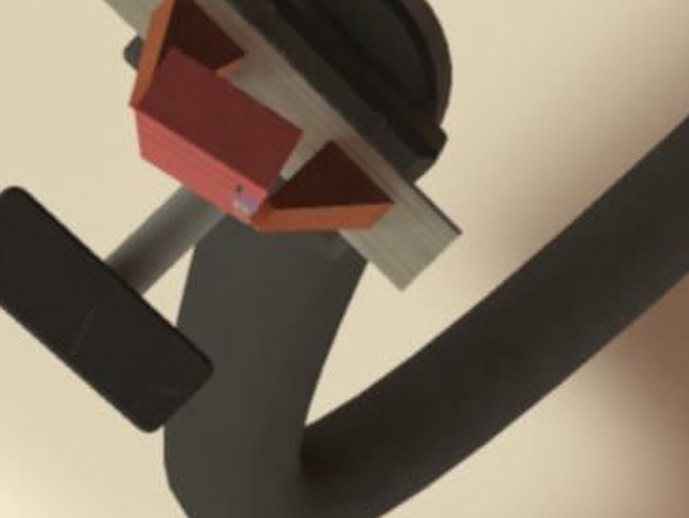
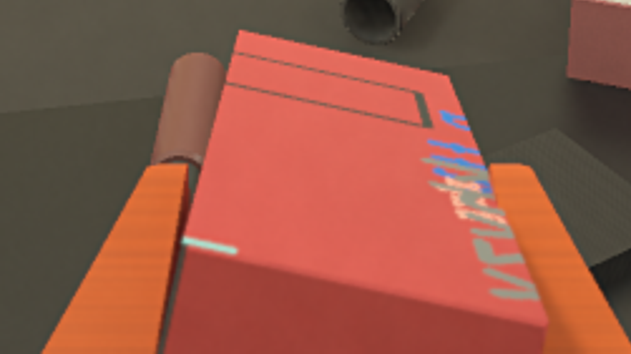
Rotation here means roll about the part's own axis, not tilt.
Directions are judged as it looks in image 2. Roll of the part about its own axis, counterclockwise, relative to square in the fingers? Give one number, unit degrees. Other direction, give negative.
-13

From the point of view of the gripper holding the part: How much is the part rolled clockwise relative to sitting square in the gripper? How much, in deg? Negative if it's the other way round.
13
